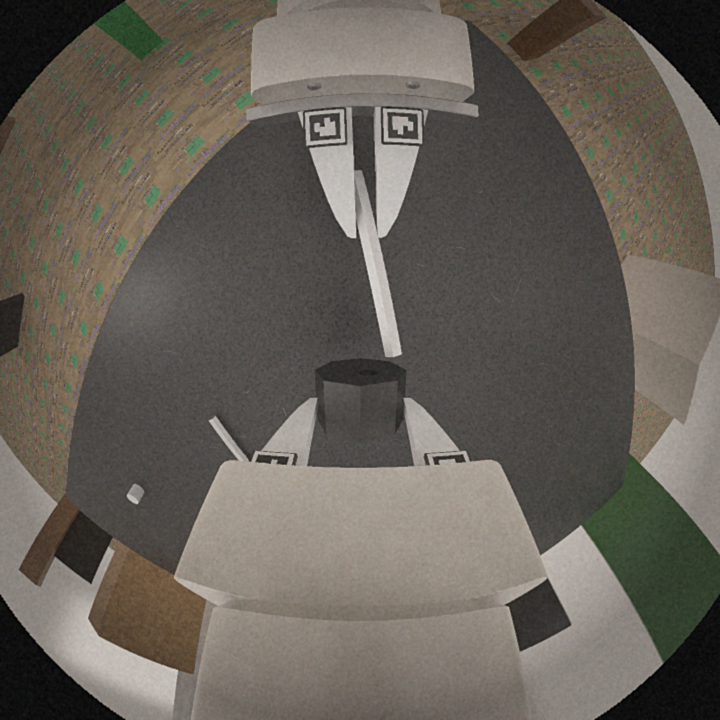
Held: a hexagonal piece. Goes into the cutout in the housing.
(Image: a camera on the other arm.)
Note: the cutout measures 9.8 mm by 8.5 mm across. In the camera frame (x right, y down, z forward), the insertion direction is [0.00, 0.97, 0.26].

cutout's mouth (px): (368, 372)
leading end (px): (393, 354)
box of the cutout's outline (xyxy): [358, 370, 378, 375]
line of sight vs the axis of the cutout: 72 degrees
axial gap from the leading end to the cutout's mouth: 8.8 mm
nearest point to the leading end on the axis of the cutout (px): (368, 354)
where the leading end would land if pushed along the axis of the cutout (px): (393, 372)
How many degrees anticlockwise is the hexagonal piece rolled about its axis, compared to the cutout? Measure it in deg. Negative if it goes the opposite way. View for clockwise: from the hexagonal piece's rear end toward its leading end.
22
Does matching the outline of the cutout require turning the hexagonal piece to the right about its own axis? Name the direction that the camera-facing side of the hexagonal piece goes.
no
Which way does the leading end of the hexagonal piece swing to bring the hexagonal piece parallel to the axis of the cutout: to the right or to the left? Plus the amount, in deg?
12 degrees left
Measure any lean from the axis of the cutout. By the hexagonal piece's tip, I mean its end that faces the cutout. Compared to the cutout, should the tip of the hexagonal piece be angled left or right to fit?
Left.
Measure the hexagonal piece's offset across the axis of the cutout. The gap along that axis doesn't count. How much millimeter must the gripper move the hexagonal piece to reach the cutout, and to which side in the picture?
11.4 mm to the left
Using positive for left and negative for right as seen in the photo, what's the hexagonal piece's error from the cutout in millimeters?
-11.4 mm
